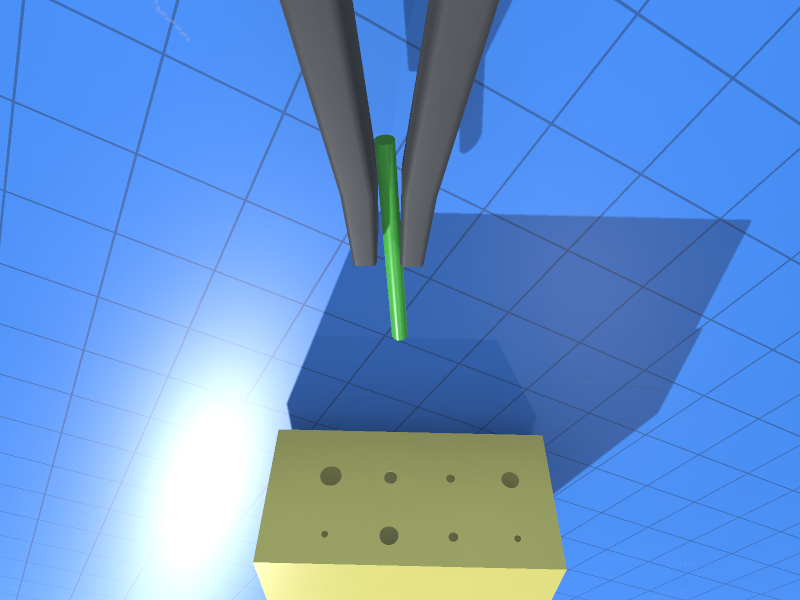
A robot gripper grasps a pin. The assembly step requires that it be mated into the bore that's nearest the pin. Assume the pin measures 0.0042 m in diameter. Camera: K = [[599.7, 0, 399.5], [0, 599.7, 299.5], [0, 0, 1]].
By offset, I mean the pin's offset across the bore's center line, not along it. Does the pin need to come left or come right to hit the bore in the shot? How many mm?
Left, 2.1 mm
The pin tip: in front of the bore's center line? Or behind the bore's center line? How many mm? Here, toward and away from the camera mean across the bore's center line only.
in front, 0.6 mm
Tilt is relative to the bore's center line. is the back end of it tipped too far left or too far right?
left
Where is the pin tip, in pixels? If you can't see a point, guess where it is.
[399, 334]
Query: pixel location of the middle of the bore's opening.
[390, 477]
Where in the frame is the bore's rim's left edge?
[384, 477]
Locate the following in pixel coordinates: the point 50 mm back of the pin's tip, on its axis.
[386, 170]
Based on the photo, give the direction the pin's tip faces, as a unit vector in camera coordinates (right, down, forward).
[0.05, 0.72, 0.69]
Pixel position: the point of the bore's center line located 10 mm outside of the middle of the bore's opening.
[390, 462]
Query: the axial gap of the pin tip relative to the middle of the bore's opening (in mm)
74.4 mm
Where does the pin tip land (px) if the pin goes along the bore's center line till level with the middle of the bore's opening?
[396, 478]
